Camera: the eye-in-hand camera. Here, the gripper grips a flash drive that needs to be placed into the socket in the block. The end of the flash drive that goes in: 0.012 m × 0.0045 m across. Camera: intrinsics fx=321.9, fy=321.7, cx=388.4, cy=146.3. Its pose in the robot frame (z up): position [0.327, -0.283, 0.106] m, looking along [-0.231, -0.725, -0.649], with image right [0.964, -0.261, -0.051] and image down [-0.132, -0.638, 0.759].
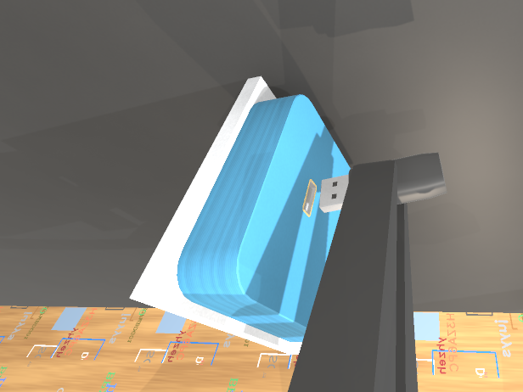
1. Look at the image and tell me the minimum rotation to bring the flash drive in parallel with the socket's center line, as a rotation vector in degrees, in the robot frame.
[0, -6, 0]
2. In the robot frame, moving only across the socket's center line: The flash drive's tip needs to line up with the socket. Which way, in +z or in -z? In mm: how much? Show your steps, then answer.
Move down in the image ≈ 0.0 mm, along [0.00, -0.56, 0.83]
Move away from the camera ≈ 0.0 mm, along [0.00, -0.83, -0.56]
z: 0.0 × 0.83 + 0.0 × -0.56 = 0.0 mm
Final answer: 0.0 mm
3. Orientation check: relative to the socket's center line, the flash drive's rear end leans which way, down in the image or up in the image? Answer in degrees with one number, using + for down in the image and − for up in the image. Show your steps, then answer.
Tip at [322, 196]
30 mm back along its center line: [400, 180]
If it were straight, that would be at [400, 187]
The difference has a component of 7.3 px up in the image
At about 2.83 px/mm, that's 7.3 / 2.83 = 2.6 mm
Its rear end leans asin(2.6 / 30) = 5° that way, so its tip points down in the image
Final answer: -5
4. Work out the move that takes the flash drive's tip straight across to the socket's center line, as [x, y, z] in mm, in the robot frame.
[0.0, 0.0, 0.0]
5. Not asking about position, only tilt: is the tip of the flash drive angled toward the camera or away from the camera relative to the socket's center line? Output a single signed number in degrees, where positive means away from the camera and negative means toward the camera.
-3
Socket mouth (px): [309, 197]
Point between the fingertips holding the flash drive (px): [381, 174]
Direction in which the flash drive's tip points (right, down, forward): [-0.96, 0.21, 0.16]
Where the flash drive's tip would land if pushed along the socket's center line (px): [310, 197]
